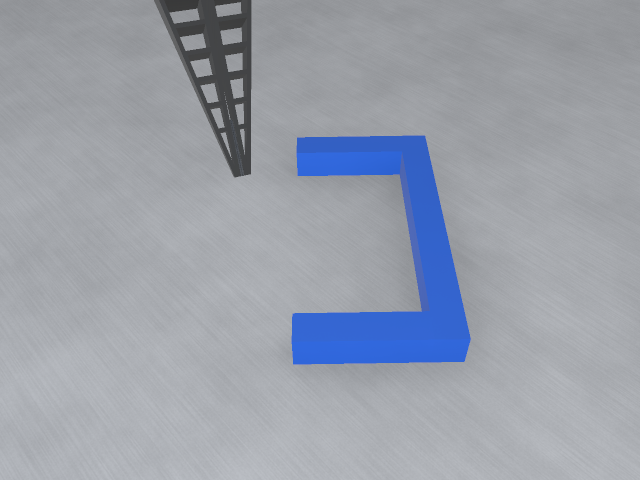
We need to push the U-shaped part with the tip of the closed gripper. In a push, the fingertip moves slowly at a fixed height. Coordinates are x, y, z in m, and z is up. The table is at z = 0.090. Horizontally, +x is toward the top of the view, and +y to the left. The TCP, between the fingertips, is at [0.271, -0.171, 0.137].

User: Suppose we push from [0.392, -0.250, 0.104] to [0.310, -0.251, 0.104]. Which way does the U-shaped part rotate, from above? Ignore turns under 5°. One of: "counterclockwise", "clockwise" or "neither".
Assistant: neither
